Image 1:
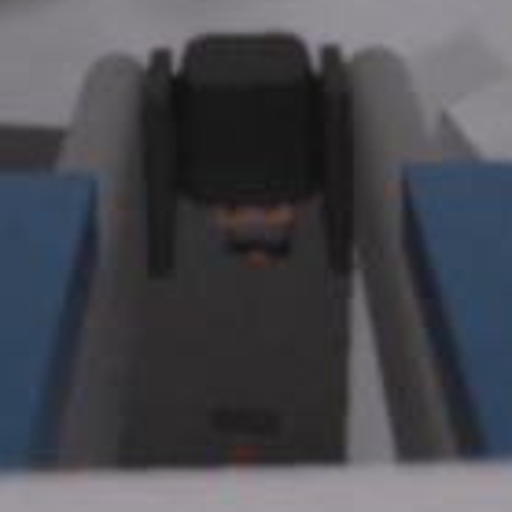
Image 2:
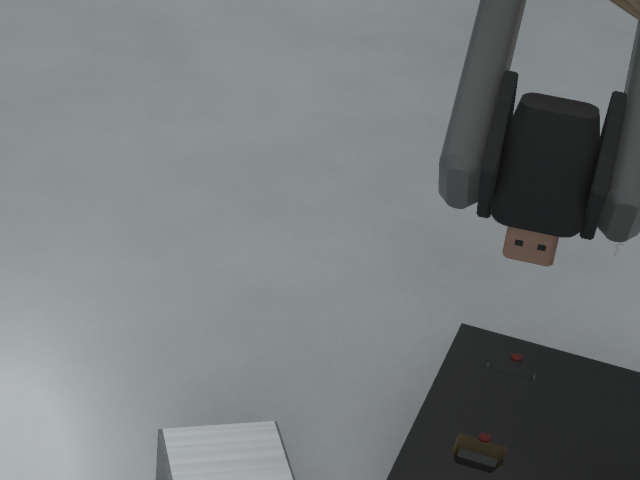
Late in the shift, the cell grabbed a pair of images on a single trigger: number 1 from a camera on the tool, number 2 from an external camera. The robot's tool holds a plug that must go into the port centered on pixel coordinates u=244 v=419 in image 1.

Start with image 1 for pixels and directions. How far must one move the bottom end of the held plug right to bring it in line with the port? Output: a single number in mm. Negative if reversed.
-1.3
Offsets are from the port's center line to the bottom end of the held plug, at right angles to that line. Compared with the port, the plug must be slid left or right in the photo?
Left
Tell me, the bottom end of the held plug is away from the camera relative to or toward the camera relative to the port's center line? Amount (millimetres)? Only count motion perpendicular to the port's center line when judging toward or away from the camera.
away, 9.1 mm
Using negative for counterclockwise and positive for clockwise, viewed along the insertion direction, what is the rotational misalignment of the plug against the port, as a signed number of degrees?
-5.2°
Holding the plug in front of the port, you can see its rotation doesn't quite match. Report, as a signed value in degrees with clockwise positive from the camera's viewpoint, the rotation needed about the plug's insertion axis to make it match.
+5.2 degrees
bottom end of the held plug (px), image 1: (249, 216)
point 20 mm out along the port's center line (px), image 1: (241, 333)
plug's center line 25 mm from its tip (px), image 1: (246, 73)
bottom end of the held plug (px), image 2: (527, 259)
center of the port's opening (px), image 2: (511, 371)
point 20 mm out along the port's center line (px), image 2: (531, 276)
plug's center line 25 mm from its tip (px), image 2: (557, 119)
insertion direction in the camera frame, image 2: [-0.10, 0.86, 0.50]
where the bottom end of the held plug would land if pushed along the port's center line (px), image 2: (497, 398)
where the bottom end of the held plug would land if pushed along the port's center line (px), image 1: (253, 346)
